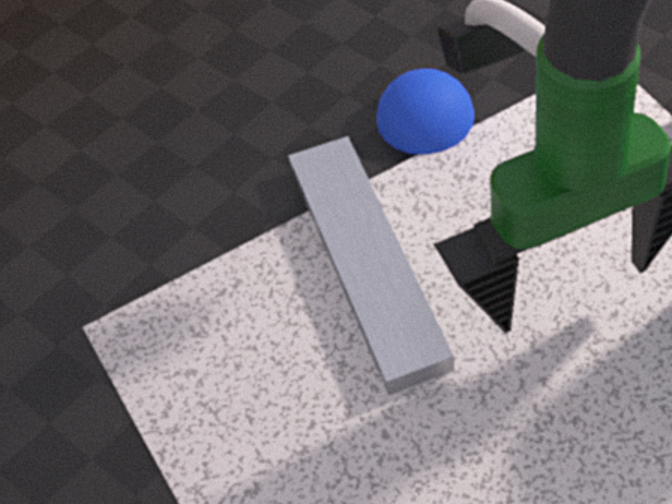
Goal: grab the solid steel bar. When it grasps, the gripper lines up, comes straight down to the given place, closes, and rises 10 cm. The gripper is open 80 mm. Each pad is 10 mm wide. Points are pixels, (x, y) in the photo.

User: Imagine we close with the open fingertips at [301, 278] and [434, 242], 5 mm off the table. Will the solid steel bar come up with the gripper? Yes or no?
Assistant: Yes
